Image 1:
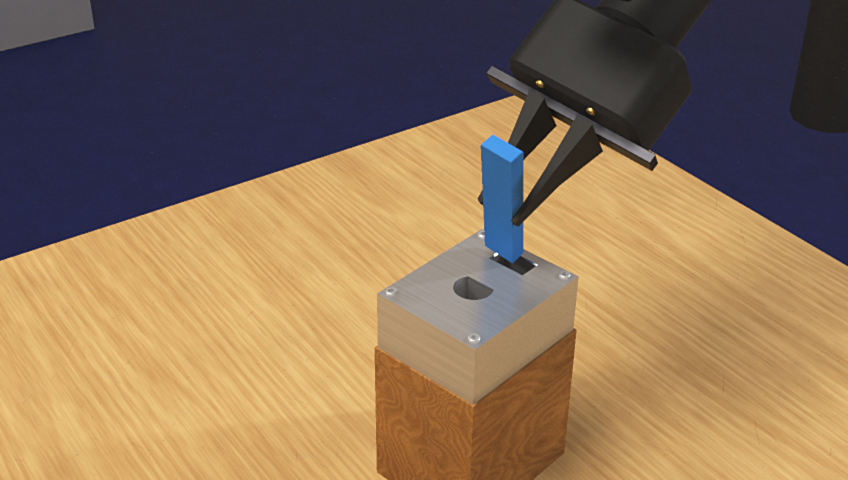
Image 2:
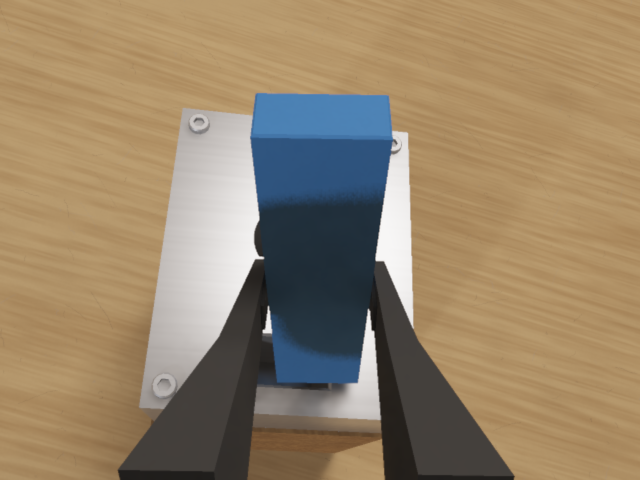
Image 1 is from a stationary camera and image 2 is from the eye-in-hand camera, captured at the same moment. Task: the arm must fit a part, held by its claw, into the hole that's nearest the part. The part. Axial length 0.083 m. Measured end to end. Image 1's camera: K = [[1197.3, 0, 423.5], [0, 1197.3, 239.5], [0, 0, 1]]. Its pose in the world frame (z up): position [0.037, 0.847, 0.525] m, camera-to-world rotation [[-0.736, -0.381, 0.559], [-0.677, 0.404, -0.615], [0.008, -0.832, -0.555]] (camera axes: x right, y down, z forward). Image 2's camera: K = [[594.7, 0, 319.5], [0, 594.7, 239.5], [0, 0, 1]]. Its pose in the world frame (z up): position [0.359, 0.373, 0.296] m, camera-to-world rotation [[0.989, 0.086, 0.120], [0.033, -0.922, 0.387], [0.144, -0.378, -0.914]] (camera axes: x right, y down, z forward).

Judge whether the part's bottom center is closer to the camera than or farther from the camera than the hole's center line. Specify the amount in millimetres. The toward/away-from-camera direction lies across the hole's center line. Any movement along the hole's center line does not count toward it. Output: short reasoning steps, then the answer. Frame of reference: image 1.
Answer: Image 1: bottom at (504, 249), hole at (513, 261)
Image 2: bottom at (317, 365), hole at (285, 360)
Let g be the gap along the axis, d the offset away from image 1's camera, and s the offset to the right in image 1
s ≈ -5.5 mm
In image 1 it looks 6.3 mm out along the axis: 0.82 g + 0.57 d = 6.3
In image 2 it looks 7.9 mm across the axis (right is positive): 0.86 d - 0.5 s = 7.9
Solving: g = 3.5 mm, d = 6.0 mm
=> farther, 6.0 mm

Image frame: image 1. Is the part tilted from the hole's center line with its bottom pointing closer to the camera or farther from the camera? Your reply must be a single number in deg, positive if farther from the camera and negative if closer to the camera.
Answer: 17

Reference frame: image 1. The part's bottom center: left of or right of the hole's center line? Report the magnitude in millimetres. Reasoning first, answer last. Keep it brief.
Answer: Bottom at (504, 249), hole at (513, 261)
Gap along the axis ≈ 3.6 mm
Pushed straight in, it lands at (503, 254)
Its miss has a component of 9.8 px left
Scale that way ≈ 1.78 px/mm
Offset = 9.8 / 1.78 = 5.5 mm
=> left, 5.5 mm

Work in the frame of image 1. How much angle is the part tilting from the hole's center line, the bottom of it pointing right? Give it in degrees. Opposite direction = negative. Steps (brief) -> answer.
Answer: Bottom at (504, 249)
50 mm back along its center line: (502, 190)
If it were straight, that would be at (508, 173)
The difference has a component of 4.5 px left
At about 1.87 px/mm, that's 4.5 / 1.87 = 2.4 mm
Its top leans asin(2.4 / 50) = 3° that way, so its bottom points right
=> 3

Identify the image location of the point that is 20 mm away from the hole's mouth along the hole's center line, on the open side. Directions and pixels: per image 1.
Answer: (515, 231)

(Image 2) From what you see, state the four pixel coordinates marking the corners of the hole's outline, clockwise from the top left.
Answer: (243, 334), (330, 339), (328, 387), (239, 382)

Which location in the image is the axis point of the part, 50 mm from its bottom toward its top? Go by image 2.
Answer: (319, 248)

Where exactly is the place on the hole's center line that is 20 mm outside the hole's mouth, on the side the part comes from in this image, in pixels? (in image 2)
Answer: (293, 344)

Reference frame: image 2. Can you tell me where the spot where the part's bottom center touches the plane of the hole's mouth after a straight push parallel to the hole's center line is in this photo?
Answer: (315, 368)

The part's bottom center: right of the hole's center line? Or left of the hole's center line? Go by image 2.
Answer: right

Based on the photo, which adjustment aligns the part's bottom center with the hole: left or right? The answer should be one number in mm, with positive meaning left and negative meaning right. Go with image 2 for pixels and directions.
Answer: 8.0
